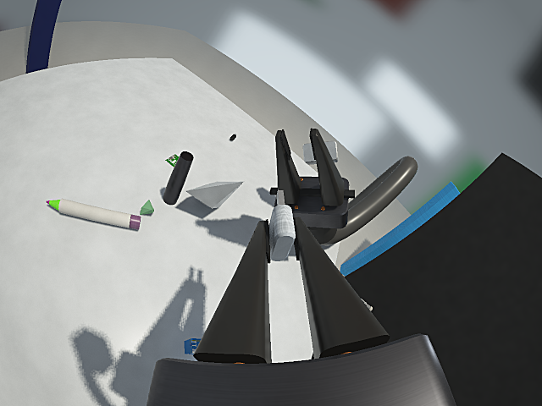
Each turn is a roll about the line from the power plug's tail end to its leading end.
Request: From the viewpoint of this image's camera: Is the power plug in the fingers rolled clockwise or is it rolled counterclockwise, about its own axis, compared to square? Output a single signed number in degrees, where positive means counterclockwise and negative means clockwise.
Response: -13.4
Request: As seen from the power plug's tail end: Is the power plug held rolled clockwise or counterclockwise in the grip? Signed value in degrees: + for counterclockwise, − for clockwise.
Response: -13.4
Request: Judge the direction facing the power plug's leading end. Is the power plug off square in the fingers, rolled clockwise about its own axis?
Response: no
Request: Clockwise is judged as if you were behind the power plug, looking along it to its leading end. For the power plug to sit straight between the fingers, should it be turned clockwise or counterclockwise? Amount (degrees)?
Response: counterclockwise, 13.4°
